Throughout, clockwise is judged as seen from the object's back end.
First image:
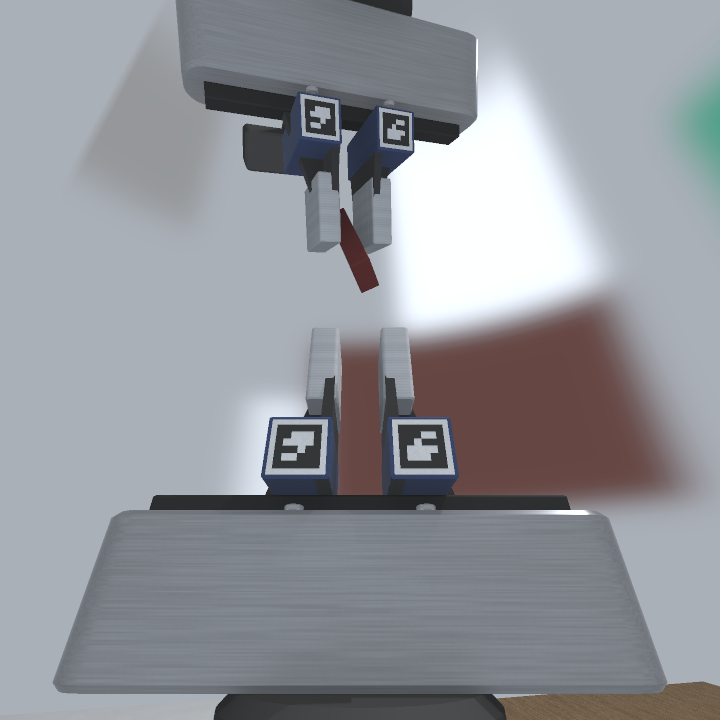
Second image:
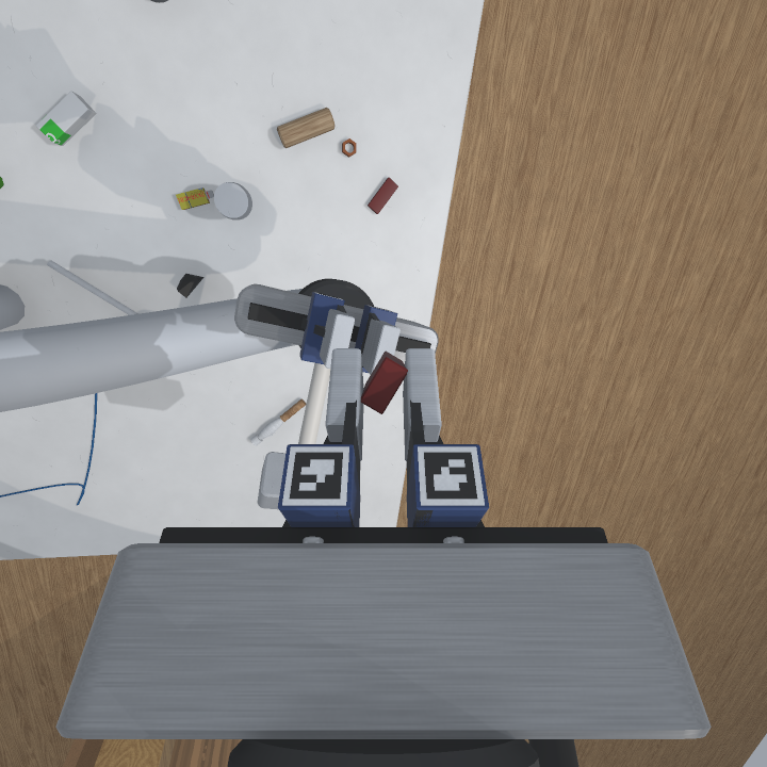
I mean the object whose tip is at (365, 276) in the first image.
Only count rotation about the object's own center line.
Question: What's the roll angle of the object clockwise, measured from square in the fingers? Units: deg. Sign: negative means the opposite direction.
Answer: 31
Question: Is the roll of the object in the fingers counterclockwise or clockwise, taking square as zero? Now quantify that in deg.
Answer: 31 degrees clockwise
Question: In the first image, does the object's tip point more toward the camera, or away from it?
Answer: Toward
